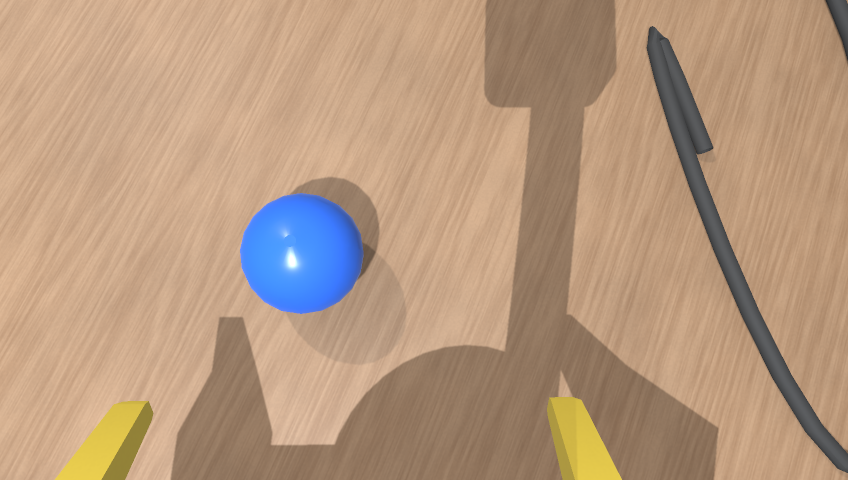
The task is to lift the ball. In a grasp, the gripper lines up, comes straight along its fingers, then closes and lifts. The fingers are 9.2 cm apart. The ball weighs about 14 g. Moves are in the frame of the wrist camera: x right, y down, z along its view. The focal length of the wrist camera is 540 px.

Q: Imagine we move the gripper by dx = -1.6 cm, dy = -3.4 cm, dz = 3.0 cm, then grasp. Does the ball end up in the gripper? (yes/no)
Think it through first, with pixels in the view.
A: Open fingertips: [148, 256] and [469, 255]
Their height above the table: 2.2 cm
Way in: clear.
The fingers overlap it by 1.4 cm from their tips.
Width at the pads: 3.3 cm
Once gripped, the pads press on it about 15° from head-on.
Weight: about 14 g
Center of mass: [303, 253]
The pads can hold that.
Answer: yes

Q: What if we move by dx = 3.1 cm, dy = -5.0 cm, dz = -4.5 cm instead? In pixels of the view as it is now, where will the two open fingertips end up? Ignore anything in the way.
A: [207, 160] and [826, 159]
